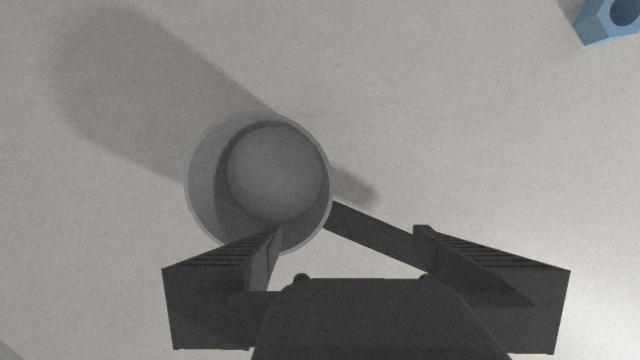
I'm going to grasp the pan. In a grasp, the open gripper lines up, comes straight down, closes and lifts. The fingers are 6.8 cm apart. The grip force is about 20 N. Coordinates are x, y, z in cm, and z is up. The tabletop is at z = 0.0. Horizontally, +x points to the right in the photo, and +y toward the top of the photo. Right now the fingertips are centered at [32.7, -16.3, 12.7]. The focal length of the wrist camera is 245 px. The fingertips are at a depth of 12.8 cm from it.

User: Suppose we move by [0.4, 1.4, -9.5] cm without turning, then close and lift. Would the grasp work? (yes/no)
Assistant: yes

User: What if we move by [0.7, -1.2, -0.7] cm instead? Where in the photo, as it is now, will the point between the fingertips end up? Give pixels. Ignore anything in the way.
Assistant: [357, 251]

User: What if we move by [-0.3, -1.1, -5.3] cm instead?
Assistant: [336, 220]

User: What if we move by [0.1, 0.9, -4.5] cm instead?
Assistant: [343, 197]

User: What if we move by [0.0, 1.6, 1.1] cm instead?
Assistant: [348, 214]

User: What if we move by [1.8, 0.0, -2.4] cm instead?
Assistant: [371, 220]

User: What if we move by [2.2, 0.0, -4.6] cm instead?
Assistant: [372, 209]

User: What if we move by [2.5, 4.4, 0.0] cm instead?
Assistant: [399, 152]

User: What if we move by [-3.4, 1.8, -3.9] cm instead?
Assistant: [291, 186]
